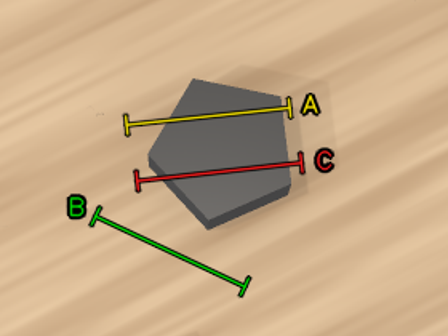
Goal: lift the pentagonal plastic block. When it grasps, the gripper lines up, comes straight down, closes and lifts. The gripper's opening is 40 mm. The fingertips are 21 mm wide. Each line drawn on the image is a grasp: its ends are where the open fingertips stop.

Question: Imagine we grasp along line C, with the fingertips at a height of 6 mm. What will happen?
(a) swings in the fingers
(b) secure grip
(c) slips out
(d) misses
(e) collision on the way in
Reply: b
